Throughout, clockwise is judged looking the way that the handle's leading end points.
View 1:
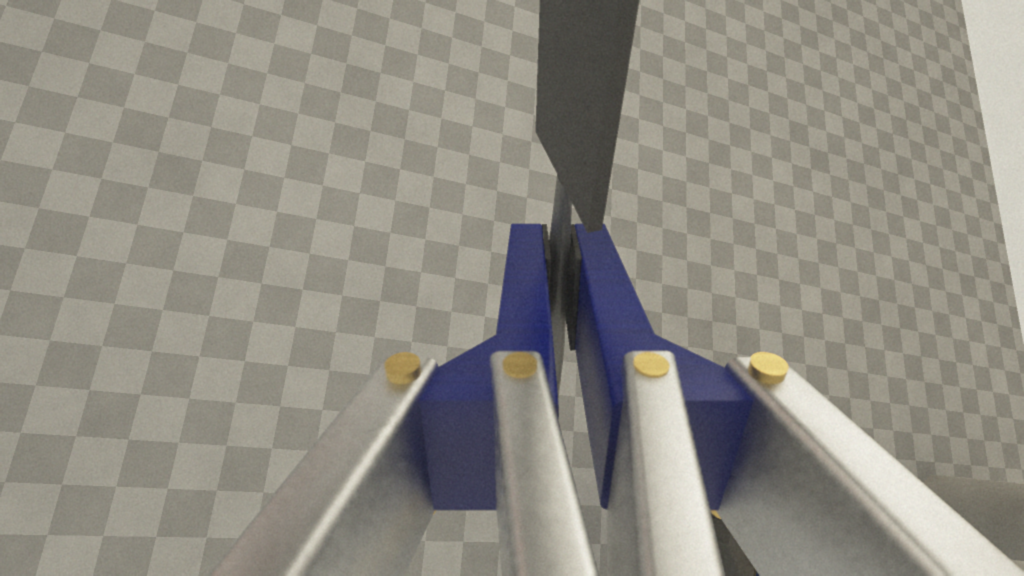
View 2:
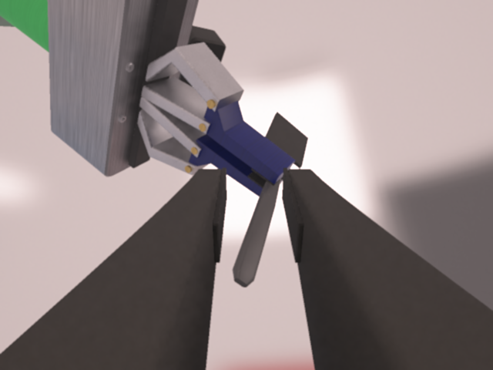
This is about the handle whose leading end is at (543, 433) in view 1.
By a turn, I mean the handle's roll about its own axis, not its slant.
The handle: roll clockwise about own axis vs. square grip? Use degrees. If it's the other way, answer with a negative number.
-15
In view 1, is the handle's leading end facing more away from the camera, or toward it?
away
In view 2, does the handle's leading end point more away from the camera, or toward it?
toward
